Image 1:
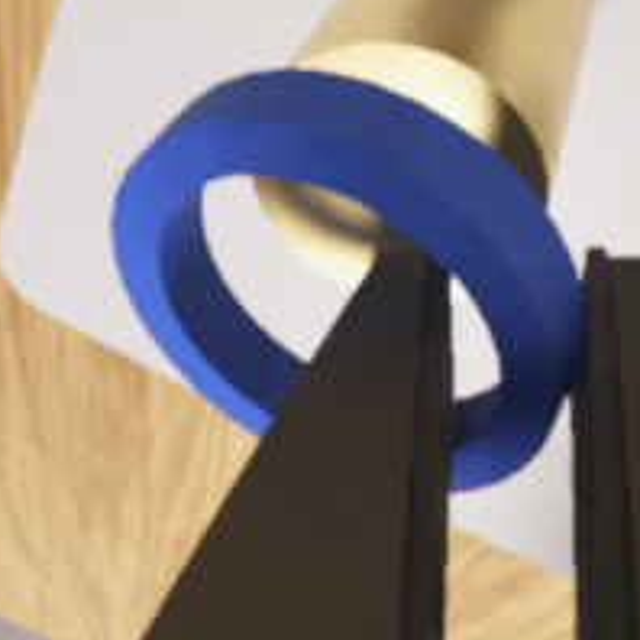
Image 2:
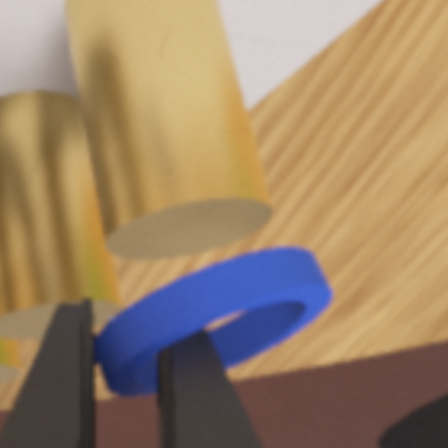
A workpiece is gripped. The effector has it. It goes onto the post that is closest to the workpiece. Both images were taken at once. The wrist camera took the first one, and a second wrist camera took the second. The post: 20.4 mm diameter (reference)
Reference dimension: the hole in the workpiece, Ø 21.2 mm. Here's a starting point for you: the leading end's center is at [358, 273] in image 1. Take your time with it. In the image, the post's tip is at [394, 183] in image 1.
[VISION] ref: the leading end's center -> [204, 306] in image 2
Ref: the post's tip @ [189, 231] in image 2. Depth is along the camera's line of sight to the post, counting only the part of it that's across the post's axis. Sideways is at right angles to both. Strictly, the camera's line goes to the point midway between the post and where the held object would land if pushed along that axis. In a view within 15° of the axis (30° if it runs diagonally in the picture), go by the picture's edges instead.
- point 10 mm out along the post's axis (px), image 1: [353, 279]
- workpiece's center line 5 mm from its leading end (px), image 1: [320, 331]
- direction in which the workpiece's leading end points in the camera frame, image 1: [0.37, -0.74, 0.57]
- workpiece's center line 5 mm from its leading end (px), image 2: [221, 344]
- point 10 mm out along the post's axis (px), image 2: [206, 310]
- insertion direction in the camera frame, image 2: [-0.18, -0.83, 0.52]
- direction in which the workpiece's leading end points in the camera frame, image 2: [-0.35, -0.75, 0.55]
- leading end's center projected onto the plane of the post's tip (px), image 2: [188, 231]
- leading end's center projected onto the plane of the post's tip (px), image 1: [397, 184]
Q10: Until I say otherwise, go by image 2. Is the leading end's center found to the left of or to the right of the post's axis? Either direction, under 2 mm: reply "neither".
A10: neither
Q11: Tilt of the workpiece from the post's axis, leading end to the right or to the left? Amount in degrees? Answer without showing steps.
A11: left, 11 degrees
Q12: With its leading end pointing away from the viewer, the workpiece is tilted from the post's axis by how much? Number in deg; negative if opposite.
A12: 3
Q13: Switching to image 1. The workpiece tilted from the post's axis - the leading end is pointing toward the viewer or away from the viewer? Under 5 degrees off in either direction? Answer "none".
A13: toward
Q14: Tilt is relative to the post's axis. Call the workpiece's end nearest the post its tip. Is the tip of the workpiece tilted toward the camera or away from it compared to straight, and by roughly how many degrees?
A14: Toward the camera, 8°
